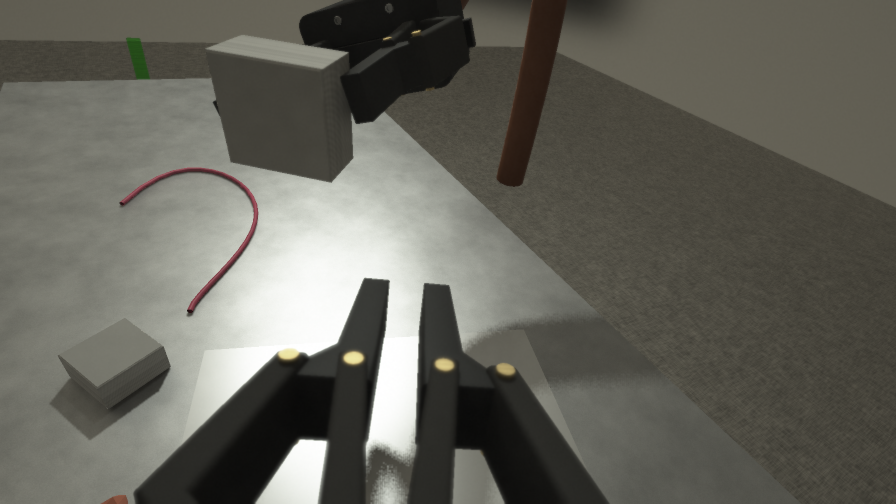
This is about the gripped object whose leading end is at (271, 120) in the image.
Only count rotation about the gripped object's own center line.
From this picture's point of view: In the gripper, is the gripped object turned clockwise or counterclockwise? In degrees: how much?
clockwise, 19 deg

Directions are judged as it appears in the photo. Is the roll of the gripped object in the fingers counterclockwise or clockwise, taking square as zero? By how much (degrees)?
clockwise, 19 deg

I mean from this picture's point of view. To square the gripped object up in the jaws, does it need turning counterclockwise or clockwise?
counterclockwise
